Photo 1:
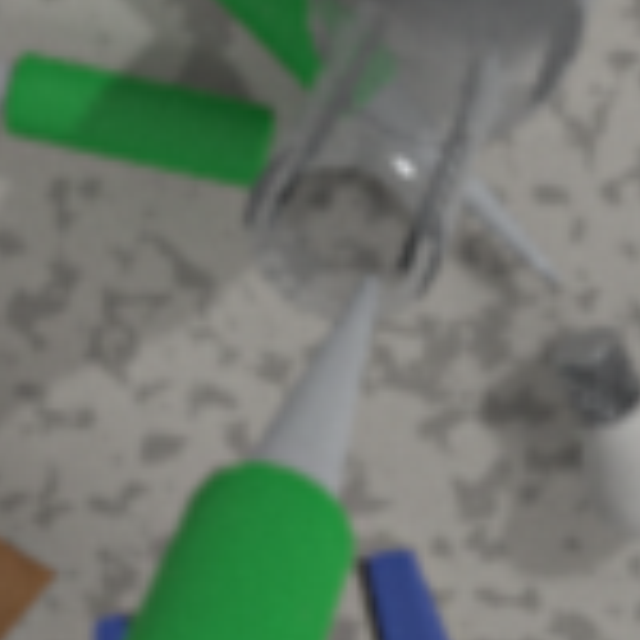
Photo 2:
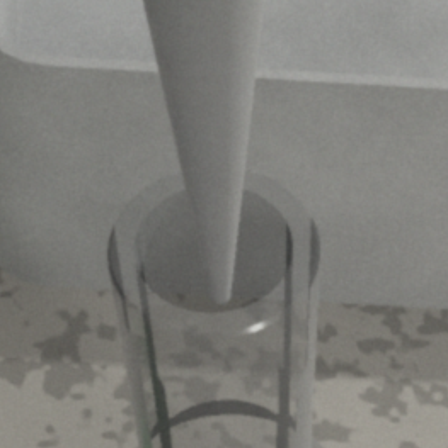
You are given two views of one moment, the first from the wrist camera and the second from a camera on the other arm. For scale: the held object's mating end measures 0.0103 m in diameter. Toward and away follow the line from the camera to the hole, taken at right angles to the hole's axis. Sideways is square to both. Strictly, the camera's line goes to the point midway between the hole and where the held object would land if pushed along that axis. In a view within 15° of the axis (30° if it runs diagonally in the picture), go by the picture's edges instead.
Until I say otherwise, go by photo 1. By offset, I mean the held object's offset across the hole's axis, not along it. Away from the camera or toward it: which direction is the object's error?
Away from the camera.
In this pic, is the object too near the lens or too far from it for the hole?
Too far
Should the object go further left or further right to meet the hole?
left
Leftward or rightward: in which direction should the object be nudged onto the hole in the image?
Leftward
